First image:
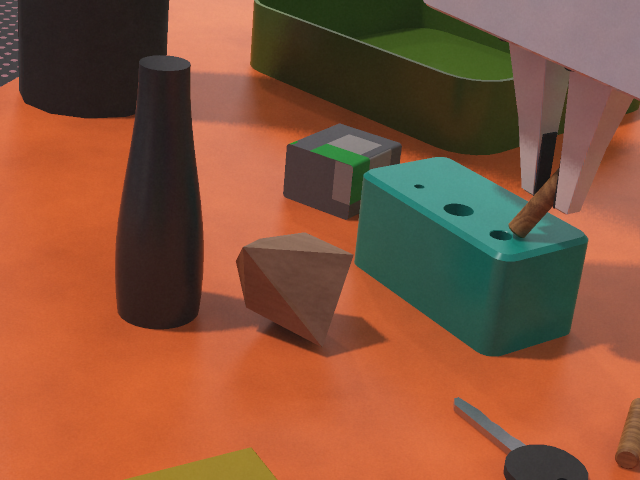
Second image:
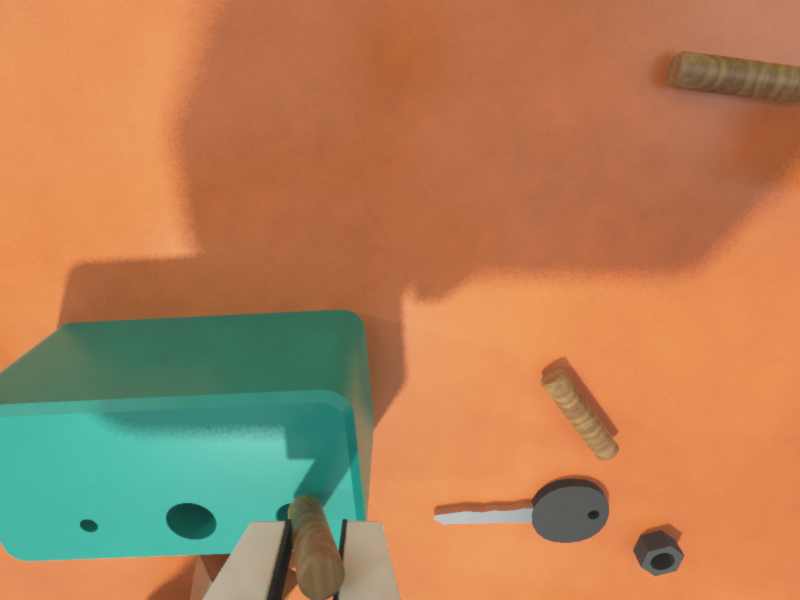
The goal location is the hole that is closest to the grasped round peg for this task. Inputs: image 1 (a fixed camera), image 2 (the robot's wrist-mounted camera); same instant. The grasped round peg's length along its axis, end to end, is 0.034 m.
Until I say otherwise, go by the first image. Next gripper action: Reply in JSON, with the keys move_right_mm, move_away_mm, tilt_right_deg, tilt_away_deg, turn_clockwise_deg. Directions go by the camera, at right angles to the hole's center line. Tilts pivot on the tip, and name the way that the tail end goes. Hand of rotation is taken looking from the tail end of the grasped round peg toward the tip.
{"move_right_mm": -4.9, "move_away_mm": -0.5, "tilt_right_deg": -31, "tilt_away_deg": -9, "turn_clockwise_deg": 0}

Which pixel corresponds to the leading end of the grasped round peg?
(515, 232)

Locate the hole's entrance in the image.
(501, 235)

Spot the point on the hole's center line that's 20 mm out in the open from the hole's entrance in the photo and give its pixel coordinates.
(509, 184)

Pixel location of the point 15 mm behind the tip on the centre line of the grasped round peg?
(542, 201)

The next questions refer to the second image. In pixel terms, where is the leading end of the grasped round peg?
(304, 511)

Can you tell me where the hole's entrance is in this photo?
(294, 517)

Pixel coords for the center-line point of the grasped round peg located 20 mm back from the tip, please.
(313, 544)

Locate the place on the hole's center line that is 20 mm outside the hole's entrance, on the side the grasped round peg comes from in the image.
(275, 598)

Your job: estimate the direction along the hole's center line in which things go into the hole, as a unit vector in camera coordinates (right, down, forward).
[0.00, -0.41, 0.91]

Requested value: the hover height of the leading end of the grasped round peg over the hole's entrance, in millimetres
2

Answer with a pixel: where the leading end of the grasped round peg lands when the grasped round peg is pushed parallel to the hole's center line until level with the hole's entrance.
(306, 504)

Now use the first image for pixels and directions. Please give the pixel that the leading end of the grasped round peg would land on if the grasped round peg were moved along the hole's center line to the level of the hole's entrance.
(514, 236)

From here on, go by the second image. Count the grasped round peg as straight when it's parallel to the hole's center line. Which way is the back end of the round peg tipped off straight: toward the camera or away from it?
The back end is tipped toward the camera.
